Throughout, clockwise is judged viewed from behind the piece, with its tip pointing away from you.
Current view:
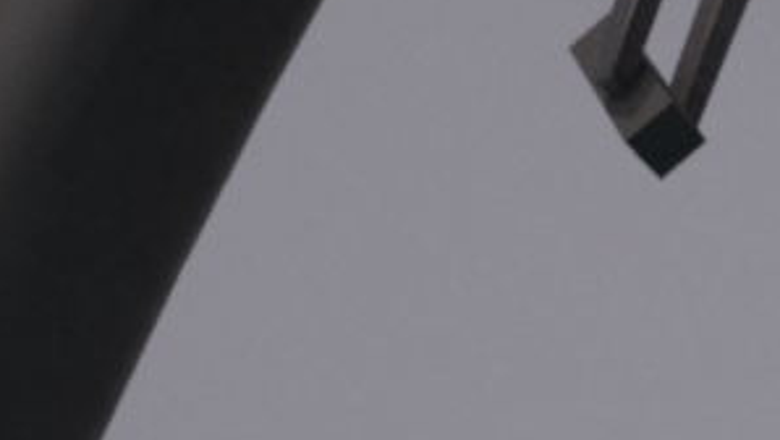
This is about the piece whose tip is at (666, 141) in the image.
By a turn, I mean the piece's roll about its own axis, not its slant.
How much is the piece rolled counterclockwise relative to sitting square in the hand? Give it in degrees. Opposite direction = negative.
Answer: 9
